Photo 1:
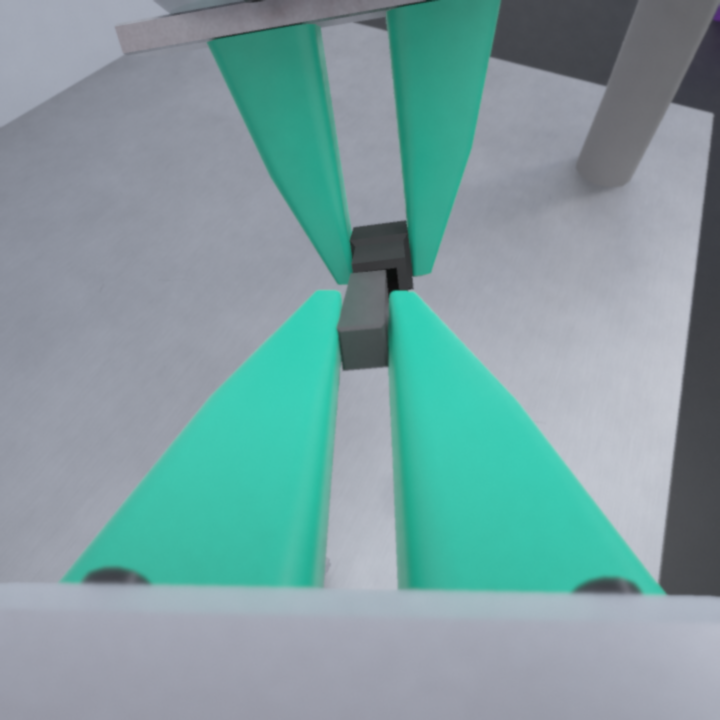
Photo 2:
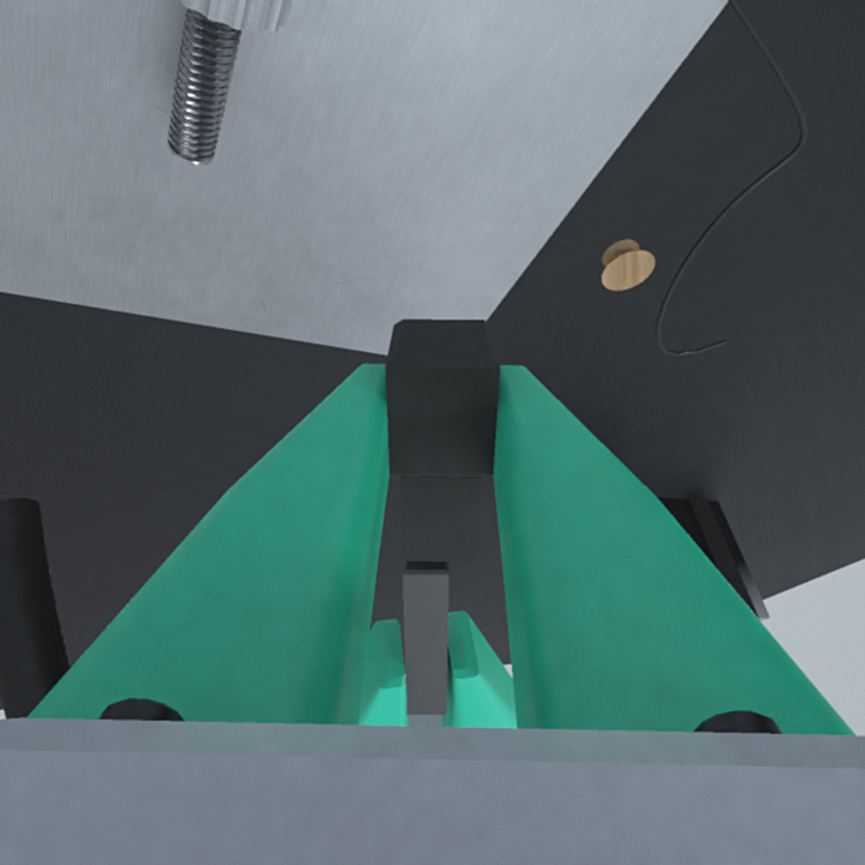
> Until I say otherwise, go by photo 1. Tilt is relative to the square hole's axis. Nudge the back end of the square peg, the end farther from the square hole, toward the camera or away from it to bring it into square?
Away from it

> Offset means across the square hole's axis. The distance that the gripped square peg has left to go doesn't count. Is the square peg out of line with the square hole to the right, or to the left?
left

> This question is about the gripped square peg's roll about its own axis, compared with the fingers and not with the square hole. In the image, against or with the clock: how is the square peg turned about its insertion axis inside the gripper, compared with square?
against the clock

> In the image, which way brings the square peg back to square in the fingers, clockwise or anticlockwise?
clockwise

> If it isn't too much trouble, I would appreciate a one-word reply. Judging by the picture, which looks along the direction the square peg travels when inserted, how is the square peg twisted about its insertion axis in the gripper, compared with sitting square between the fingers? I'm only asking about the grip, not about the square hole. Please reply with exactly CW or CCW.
CCW

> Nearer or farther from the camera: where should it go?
farther

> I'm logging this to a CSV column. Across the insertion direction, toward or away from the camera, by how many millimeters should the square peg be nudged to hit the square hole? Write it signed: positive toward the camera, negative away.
-0.6

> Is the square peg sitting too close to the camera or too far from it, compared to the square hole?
Too close
